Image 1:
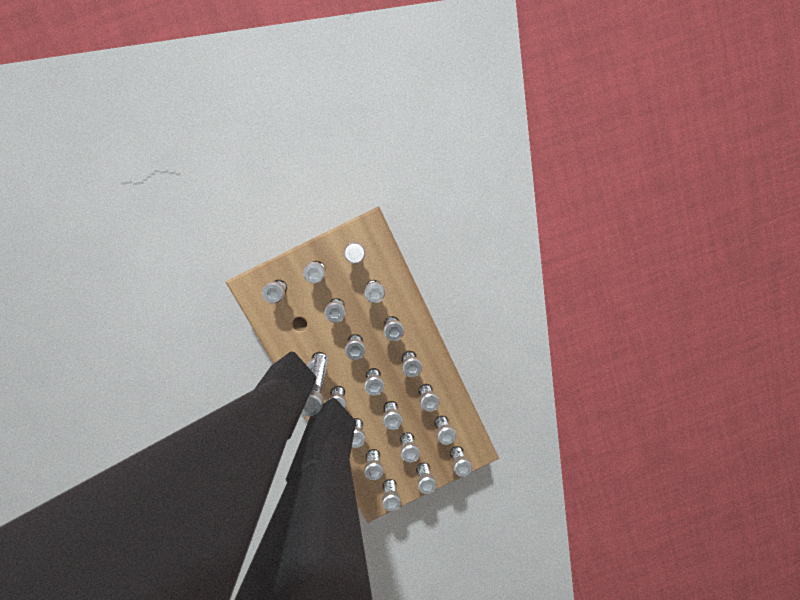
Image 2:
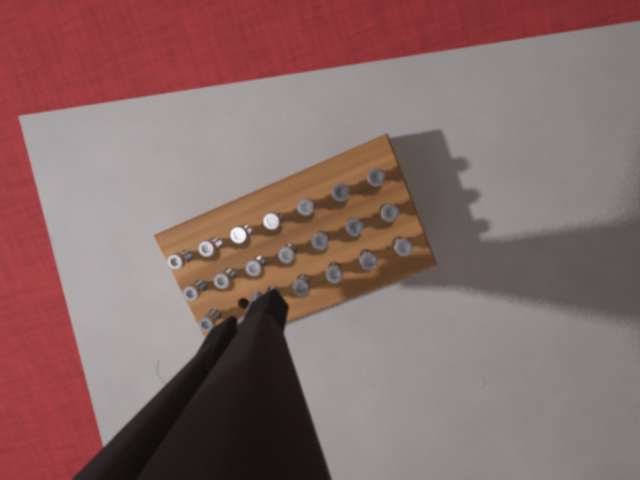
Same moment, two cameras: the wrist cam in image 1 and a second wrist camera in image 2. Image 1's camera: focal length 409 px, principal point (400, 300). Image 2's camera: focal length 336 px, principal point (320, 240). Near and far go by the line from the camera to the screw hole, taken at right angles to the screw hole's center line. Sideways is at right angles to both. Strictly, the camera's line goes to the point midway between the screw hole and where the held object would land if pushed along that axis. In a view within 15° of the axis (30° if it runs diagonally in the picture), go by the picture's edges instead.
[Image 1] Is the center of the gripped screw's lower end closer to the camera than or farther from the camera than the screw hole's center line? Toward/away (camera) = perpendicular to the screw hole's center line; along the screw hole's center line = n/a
Farther
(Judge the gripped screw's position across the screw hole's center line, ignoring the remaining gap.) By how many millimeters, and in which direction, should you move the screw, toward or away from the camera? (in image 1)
4.5 mm toward the camera
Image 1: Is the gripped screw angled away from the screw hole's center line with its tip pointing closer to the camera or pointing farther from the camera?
Closer
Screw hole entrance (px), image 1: (299, 324)
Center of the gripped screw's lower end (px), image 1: (321, 359)
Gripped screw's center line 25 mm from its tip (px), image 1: (309, 405)
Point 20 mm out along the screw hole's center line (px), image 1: (288, 343)
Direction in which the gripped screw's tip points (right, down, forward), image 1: [-0.07, -0.31, 0.95]
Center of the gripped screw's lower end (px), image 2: (257, 295)
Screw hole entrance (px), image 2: (243, 303)
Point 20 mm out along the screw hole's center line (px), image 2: (227, 324)
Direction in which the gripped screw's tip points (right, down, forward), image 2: [-0.05, -0.20, 0.98]
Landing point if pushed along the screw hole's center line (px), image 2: (264, 287)
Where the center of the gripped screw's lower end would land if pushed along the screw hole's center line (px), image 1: (324, 348)
